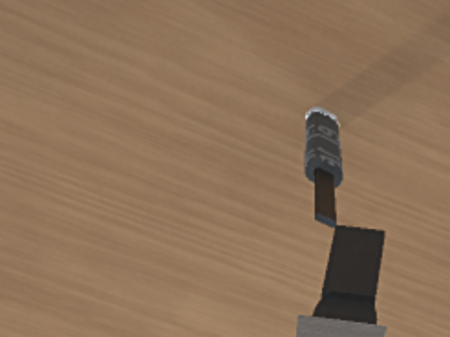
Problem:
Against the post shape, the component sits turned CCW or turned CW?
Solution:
CCW
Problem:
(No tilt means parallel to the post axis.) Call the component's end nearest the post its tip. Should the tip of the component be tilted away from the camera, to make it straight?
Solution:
Yes
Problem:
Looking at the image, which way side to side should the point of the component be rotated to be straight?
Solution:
Left
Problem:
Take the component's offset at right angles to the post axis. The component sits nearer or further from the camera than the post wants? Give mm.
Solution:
Nearer, 3.5 mm.
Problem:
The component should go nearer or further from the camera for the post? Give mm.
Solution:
Further, 3.5 mm.
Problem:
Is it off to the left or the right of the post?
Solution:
right
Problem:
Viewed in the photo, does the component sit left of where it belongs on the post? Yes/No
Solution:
No
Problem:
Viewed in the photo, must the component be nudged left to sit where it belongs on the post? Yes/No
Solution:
Yes
